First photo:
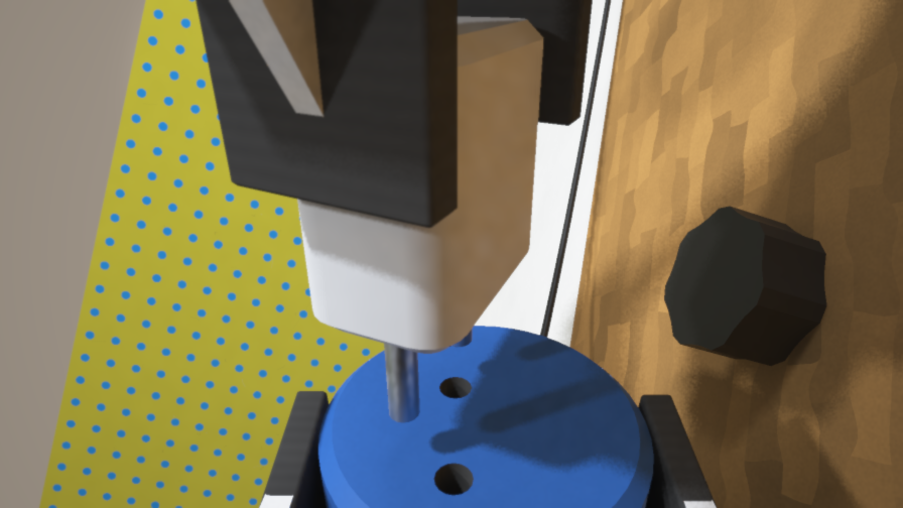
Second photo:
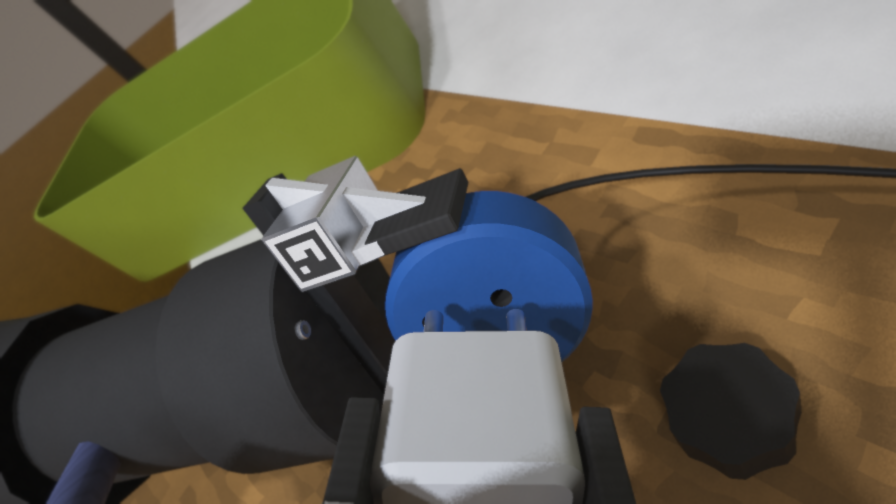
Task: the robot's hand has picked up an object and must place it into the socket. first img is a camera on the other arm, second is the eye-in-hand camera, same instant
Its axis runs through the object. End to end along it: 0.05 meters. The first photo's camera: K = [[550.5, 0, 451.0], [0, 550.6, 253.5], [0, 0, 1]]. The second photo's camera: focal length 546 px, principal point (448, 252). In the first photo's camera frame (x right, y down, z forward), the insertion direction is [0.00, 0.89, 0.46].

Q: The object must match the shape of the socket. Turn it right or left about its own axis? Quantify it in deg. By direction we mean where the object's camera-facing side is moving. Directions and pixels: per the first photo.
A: right, 23.5°
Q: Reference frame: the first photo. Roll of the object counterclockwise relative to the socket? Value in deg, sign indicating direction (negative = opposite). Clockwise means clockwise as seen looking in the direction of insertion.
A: -23.5
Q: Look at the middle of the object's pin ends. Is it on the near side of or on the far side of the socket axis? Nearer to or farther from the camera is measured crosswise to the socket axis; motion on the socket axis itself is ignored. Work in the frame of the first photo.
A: far side
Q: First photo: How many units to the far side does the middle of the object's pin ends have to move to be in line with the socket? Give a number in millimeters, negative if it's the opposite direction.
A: -4
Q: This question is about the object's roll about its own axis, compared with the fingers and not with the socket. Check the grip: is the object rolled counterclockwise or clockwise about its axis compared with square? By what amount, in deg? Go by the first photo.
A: counterclockwise, 3.4°
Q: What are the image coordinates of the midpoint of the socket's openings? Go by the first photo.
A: (454, 428)
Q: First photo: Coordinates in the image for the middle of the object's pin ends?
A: (434, 374)
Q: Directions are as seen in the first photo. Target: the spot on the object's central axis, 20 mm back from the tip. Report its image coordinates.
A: (431, 260)
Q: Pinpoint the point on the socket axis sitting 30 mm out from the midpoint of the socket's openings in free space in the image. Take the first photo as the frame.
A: (454, 256)
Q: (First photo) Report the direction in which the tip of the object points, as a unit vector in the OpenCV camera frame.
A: [0.00, 0.89, 0.45]
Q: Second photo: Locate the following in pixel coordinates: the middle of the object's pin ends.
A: (474, 315)
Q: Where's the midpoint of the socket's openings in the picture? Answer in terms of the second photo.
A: (466, 310)
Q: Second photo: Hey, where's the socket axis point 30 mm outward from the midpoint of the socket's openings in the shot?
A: (464, 402)
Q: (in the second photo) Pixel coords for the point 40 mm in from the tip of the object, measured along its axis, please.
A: (476, 461)
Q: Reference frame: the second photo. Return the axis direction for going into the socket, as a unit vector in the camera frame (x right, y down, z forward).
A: [0.04, -0.53, 0.85]
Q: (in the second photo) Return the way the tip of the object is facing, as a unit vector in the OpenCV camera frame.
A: [0.03, -0.53, 0.85]
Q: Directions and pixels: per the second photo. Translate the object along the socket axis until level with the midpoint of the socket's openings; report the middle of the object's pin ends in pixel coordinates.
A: (474, 296)
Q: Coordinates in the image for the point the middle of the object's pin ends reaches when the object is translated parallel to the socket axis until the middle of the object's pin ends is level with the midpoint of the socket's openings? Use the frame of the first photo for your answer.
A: (435, 411)
